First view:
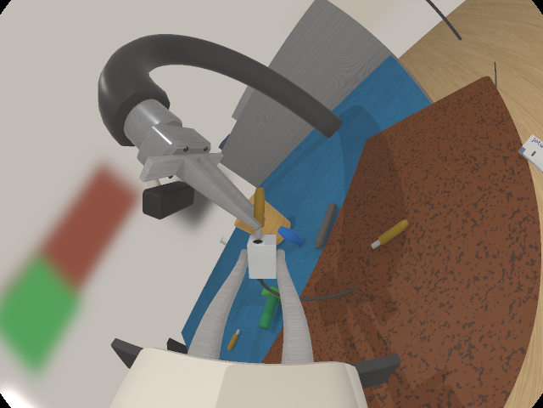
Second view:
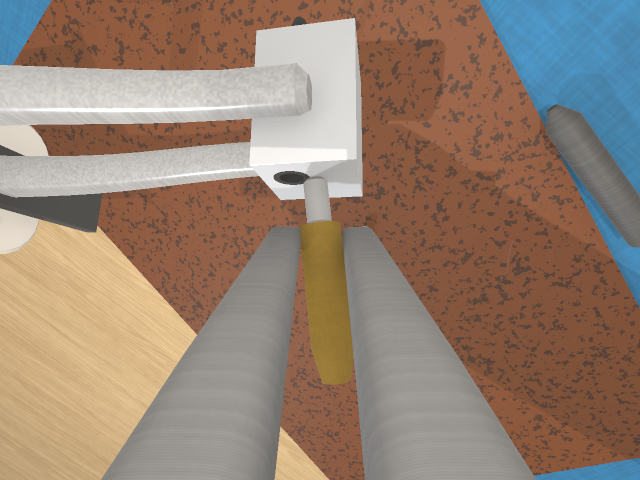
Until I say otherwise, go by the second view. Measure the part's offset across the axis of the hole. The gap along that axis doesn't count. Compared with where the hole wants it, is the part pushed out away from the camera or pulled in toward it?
Pulled in
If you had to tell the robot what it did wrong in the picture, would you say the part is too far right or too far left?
I'd say it's too far right.
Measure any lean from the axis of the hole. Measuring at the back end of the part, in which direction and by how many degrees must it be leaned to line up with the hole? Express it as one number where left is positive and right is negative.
+7°
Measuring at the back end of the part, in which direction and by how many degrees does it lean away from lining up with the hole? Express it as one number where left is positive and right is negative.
-7°
